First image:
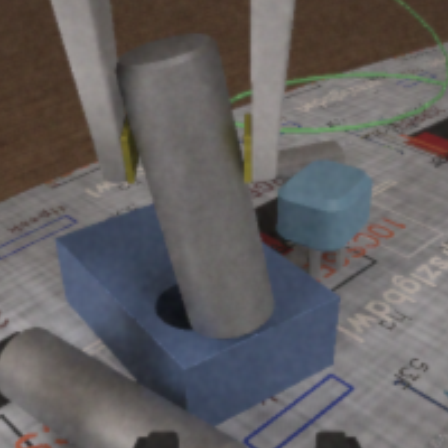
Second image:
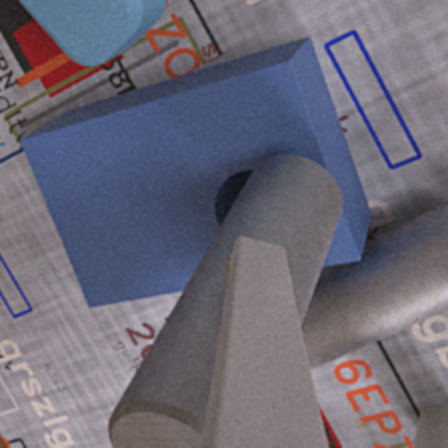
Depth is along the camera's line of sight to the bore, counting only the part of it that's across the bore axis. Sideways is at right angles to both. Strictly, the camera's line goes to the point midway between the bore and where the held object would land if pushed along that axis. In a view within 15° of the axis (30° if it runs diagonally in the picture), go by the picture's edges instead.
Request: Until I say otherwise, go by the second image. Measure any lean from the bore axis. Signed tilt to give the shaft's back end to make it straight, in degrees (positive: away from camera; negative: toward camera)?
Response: -11.1°
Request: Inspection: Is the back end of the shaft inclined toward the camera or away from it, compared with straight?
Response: The back end is inclined 11.1° away from the camera.
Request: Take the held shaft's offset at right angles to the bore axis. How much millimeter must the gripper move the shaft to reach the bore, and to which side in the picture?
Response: 6 mm to the left
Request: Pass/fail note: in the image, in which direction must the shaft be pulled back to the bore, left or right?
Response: Left
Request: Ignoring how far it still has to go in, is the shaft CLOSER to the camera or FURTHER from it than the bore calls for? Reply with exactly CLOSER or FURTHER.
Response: CLOSER
